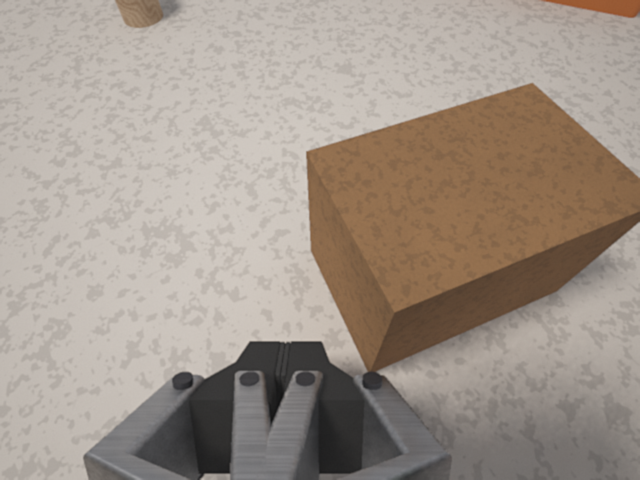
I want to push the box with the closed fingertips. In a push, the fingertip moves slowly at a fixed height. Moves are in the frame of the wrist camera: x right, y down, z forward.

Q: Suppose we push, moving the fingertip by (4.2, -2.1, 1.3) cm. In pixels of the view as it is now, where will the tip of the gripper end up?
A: (422, 291)

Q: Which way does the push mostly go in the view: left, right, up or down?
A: right

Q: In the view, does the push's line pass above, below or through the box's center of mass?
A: Below it

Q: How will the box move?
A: It slides, and turns counterclockwise by about 15° (seen from above).
